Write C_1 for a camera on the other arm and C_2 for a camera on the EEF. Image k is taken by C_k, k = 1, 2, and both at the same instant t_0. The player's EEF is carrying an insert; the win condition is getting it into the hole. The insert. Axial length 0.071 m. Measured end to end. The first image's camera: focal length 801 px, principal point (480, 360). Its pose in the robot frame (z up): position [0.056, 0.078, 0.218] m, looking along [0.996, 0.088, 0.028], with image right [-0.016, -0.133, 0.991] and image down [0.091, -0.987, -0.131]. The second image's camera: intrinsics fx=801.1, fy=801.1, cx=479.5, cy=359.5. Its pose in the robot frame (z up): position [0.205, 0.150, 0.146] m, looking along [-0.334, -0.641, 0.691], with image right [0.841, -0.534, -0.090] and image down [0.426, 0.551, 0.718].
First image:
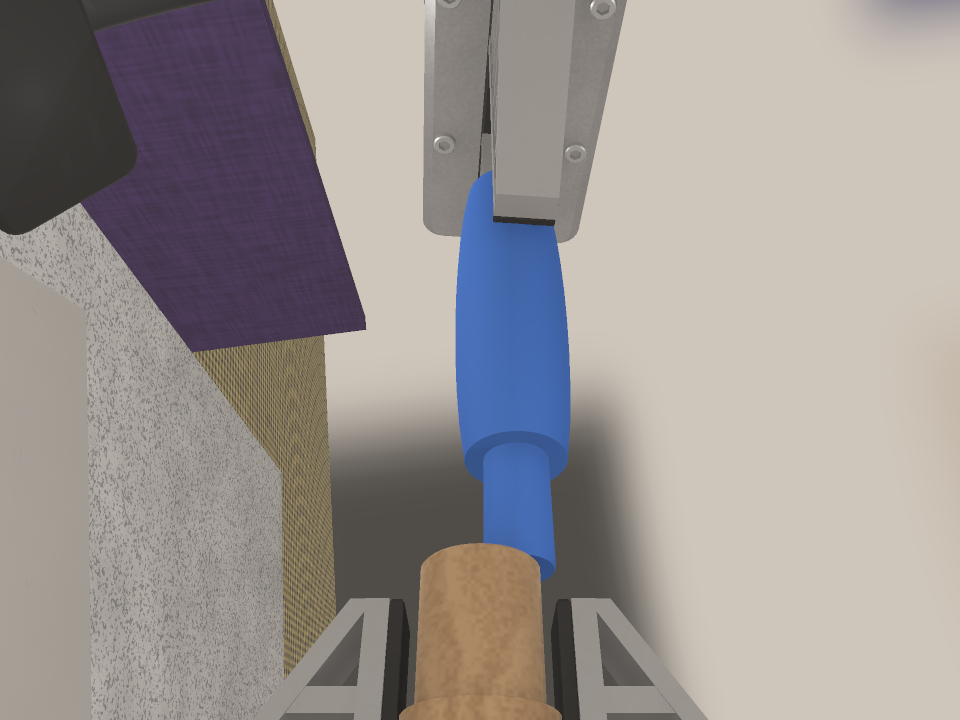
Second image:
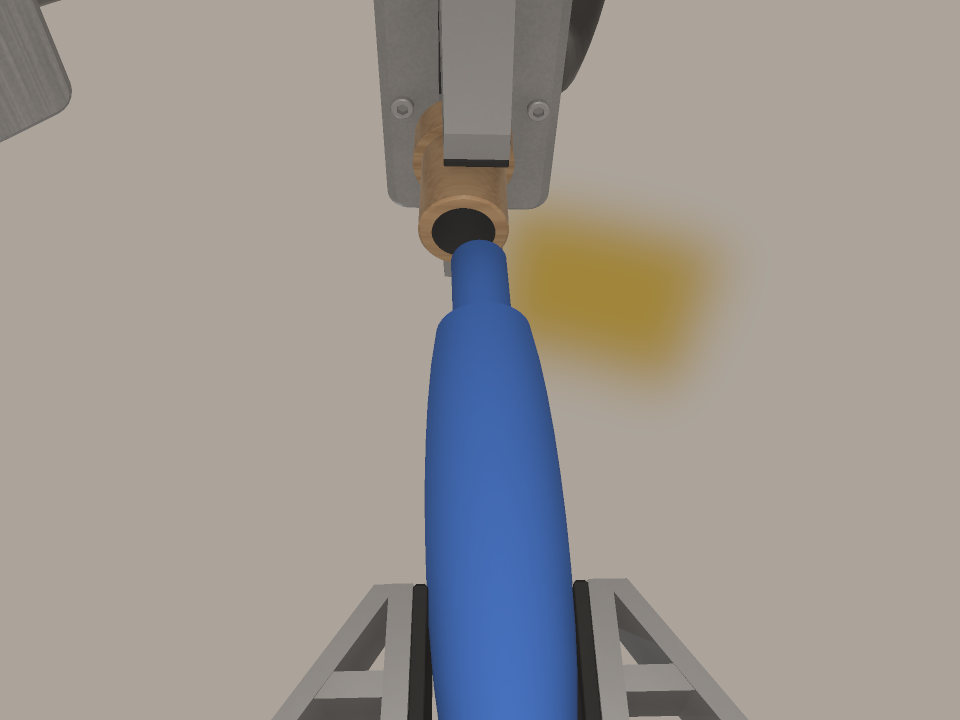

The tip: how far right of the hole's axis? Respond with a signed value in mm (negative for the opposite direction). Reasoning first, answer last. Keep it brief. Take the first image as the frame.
Tip at (519, 570), hole at (480, 568)
Gap along the axis ≈ 0.8 mm
Pushed straight in, it lands at (520, 576)
Its miss has a component of 39.6 px right
Scale that way ≈ 8.39 px/mm
Offset = 39.6 / 8.39 = 4.7 mm
So: 4.7

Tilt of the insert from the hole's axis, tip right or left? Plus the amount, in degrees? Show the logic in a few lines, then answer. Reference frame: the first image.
Tip at (519, 570)
50 mm back along its center line: (509, 282)
If it were straight, that would be at (510, 275)
The difference has a component of 0.5 px left
At about 6.22 px/mm, that's 0.5 / 6.22 = 0.1 mm
Its tail end leans asin(0.1 / 50) = 0° that way
So: 0°

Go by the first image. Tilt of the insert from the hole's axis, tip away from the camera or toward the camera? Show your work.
Tip at (519, 570)
50 mm back along its center line: (509, 282)
If it were straight, that would be at (510, 275)
The difference has a component of 7.3 px away from the camera
At about 4.38 px/mm, that's 7.3 / 4.38 = 1.7 mm
Its tail end leans asin(1.7 / 50) = 2° that way, so its tip points toward the camera
So: Toward

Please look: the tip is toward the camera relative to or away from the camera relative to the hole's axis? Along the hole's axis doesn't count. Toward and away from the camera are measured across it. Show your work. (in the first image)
The first image: tip at (519, 570), hole at (480, 568)
The second image: tip at (478, 259), hole at (463, 232)
Let g be the gap along the axis, d the offset away from the first image's camera, and s the offset to the right in the first image
s ≈ 4.7 mm
In the first image it looks -0.3 mm out along the axis: 0.91 g - 0.41 d + 0.01 s = -0.3
In the second image it looks 2.4 mm across the axis (right is positive): 1.0 d - 0.04 s = 2.4
Solving: g = 0.8 mm, d = 2.6 mm
So: Away
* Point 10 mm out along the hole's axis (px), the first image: (480, 493)
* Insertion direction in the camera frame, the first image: [0.00, 0.78, -0.63]
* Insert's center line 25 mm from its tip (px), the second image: (486, 384)
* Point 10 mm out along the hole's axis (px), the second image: (463, 279)
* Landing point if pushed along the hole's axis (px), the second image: (478, 255)

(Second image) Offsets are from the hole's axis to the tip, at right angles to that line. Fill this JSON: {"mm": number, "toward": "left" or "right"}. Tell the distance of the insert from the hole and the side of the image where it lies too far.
{"mm": 2.3, "toward": "right"}

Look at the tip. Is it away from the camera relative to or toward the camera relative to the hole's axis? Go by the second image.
Away

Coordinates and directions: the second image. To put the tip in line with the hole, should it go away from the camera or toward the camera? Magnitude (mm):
4.9 mm toward
